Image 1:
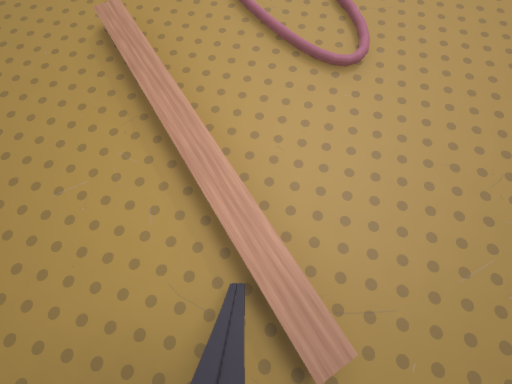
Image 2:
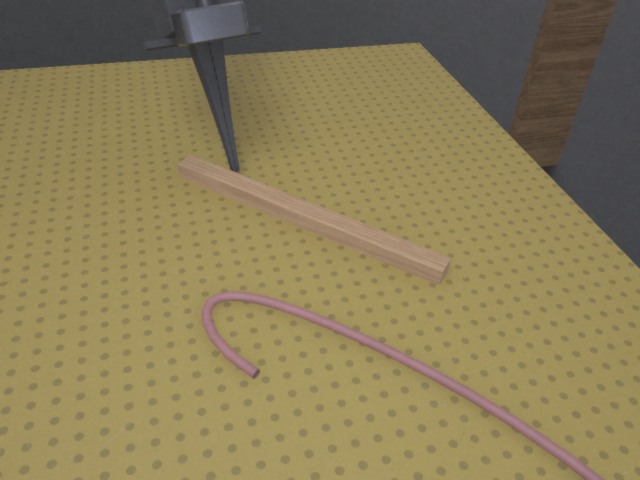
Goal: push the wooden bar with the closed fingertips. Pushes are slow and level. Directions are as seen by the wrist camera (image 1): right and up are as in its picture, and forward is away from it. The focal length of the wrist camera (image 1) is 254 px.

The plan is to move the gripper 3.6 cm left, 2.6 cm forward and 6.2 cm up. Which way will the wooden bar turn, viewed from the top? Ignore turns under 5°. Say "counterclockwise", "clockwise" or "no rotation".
no rotation

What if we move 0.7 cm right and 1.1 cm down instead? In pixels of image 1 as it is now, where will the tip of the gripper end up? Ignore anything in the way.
[254, 316]

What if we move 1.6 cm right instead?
[275, 289]
